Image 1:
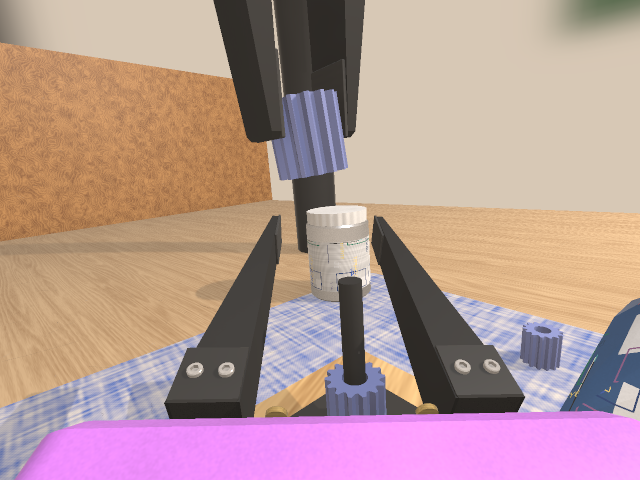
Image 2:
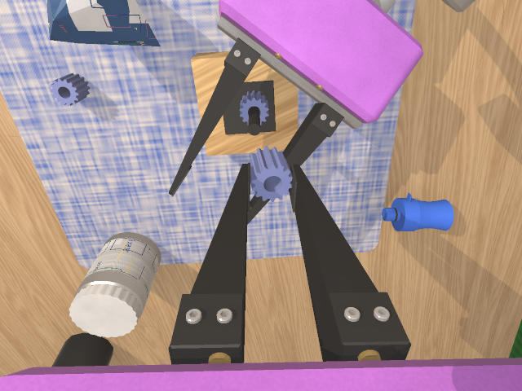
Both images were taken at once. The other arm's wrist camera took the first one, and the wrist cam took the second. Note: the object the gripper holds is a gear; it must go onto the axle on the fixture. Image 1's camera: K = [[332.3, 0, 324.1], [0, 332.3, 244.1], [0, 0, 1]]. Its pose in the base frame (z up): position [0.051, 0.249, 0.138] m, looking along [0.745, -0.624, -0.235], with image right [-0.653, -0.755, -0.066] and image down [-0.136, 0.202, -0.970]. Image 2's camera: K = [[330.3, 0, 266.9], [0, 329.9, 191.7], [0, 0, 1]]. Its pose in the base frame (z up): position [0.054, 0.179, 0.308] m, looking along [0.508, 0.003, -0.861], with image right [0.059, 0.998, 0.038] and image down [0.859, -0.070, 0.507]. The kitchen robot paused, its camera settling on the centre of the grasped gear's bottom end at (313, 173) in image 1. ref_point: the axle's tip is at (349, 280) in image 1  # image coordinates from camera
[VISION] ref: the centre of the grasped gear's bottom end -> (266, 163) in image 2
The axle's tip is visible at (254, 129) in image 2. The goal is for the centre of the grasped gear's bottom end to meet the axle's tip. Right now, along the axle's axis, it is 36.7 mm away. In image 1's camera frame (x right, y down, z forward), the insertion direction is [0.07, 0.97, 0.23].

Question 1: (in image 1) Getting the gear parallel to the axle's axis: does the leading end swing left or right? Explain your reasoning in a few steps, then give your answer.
Leading end at (313, 173)
20 mm back along its center line: (301, 108)
If it were straight, that would be at (309, 108)
The difference has a component of 7.1 px left
At about 3.22 px/mm, that's 7.1 / 3.22 = 2.2 mm
Its tail end leans asin(2.2 / 20) = 6° that way, so its leading end points right
Answer: Left
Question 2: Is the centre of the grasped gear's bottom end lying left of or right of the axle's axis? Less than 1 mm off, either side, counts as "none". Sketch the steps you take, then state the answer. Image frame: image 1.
Leading end at (313, 173), axle at (349, 280)
Gap along the axis ≈ 36.7 mm
Pushed straight on, it lands at (321, 280)
Its miss has a component of 28.3 px left
Scale that way ≈ 2.87 px/mm
Offset = 28.3 / 2.87 = 9.9 mm
Answer: Left
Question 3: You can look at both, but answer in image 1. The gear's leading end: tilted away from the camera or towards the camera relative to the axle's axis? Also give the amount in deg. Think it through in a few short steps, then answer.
If it were straight, the gear would be seen about 89° from end-on
It's seen about 87° from end-on
Its tail end leans 89 - 87 = 2° towards the camera, so its leading end points away from the camera
Answer: 2° away
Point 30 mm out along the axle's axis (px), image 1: (345, 193)
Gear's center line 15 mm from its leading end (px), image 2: (270, 176)
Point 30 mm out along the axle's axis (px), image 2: (254, 147)
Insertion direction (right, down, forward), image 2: [-0.04, -0.51, 0.86]
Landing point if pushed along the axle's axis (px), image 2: (264, 140)
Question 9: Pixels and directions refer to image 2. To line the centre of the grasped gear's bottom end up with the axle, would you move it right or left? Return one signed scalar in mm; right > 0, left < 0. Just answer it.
-6.5
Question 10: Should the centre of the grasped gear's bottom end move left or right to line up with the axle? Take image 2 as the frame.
Left
